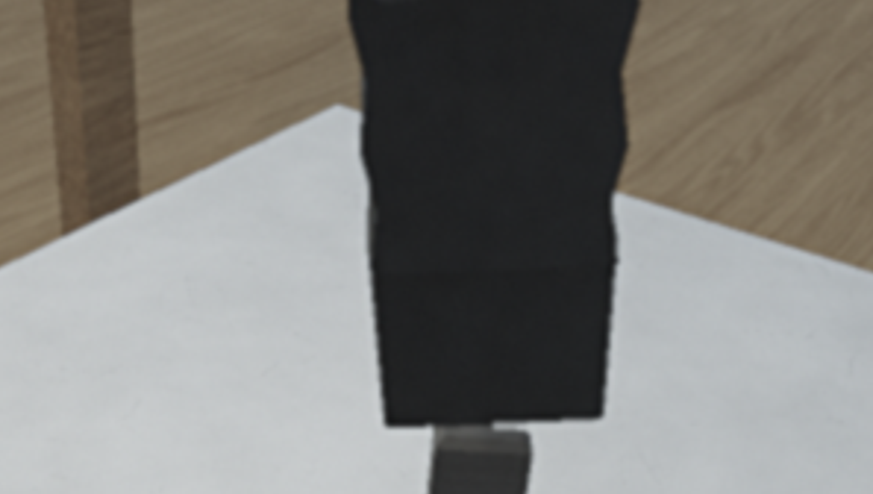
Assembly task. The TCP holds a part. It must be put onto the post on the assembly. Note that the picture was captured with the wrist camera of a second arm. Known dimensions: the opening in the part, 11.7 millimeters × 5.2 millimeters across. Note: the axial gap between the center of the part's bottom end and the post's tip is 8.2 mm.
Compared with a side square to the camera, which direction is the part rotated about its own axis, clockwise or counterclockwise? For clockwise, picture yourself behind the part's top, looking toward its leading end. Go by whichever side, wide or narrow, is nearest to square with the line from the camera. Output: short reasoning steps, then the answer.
Across its leading end, its midline runs from (382, 377) to (598, 368)
Square to the camera, that would run from (382, 374) to (599, 371)
So it's rolled about 3° counterclockwise
So: counterclockwise
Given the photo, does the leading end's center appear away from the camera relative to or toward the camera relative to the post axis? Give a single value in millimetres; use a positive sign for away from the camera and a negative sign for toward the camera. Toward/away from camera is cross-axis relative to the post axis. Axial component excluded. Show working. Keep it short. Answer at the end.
Leading end at (490, 373), post at (484, 432)
Gap along the axis ≈ 8.2 mm
Pushed straight on, it lands at (481, 439)
Its miss has a component of 8.0 px toward the camera
Scale that way ≈ 5.07 px/mm
Offset = 8.0 / 5.07 = 1.6 mm
So: -1.6
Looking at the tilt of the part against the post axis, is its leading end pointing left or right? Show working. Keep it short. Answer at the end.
Leading end at (490, 373)
30 mm back along its center line: (488, 115)
If it were straight, that would be at (528, 82)
The difference has a component of 34.6 px left
At about 11.38 px/mm, that's 34.6 / 11.38 = 3.0 mm
Its top leans asin(3.0 / 30) = 6° that way, so its leading end points right
So: right
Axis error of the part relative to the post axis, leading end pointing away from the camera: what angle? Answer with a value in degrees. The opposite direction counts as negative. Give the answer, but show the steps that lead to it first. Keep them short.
If it were straight, the part would be seen about 60° from end-on
It's seen about 47° from end-on
Its top leans 60 - 47 = 13° toward the camera, so its leading end points away from the camera
So: 13
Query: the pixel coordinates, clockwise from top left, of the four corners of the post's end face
(443, 424), (523, 428), (524, 439), (444, 435)
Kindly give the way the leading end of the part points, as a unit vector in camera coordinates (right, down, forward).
[0.02, 0.63, 0.78]
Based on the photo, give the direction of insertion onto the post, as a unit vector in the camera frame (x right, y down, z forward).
[-0.10, 0.78, 0.62]
